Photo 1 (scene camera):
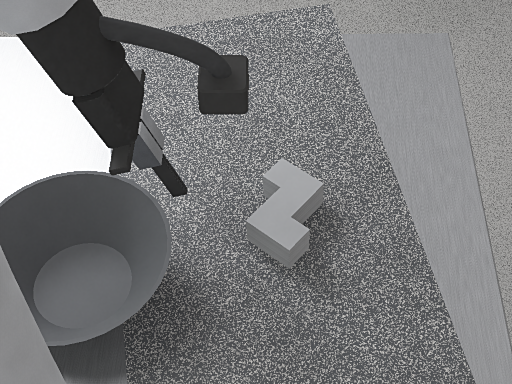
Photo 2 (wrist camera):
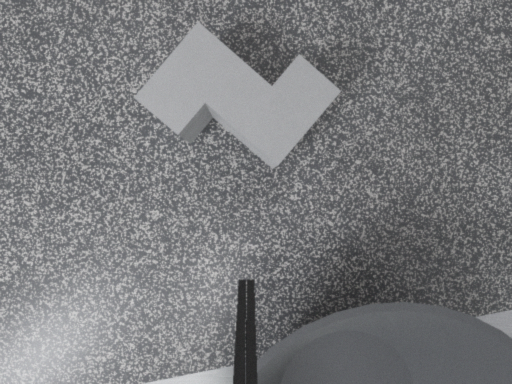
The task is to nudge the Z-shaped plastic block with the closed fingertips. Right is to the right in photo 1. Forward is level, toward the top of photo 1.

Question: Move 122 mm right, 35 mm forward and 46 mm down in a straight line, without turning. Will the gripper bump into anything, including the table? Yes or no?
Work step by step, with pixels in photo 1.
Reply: Path of the gripper's tip: (180, 193) to (323, 191)
Height above the table: 48 mm to 2 mm
After 81 mm, a finger hits the Z-shaped plastic block at (275, 187).
Answer: Yes
